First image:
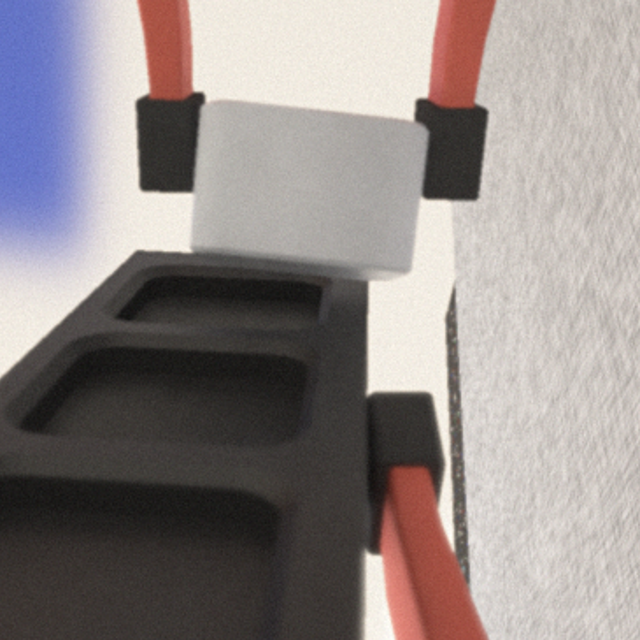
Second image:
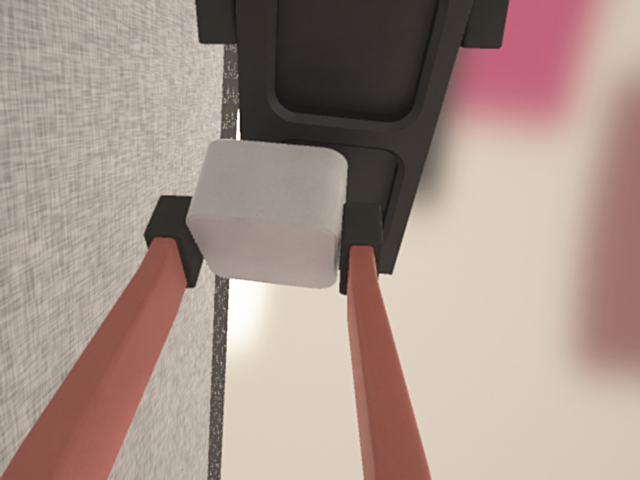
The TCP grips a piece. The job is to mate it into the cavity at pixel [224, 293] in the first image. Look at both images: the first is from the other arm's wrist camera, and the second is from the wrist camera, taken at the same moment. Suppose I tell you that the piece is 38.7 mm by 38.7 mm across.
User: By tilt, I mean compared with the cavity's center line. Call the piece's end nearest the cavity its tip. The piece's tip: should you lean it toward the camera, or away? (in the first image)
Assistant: away

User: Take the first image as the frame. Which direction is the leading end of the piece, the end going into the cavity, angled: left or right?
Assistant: left

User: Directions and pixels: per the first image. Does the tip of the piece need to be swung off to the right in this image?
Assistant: Yes.

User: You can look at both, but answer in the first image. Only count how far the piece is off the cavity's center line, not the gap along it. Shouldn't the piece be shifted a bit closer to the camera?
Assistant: No

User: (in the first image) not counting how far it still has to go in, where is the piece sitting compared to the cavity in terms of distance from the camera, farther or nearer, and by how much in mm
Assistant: nearer, 13.4 mm

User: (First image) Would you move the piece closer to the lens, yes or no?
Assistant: No

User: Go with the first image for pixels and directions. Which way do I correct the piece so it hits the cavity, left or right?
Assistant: left

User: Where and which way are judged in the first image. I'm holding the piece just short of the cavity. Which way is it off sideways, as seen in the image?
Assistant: Right.

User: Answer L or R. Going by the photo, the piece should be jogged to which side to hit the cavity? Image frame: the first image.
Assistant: L
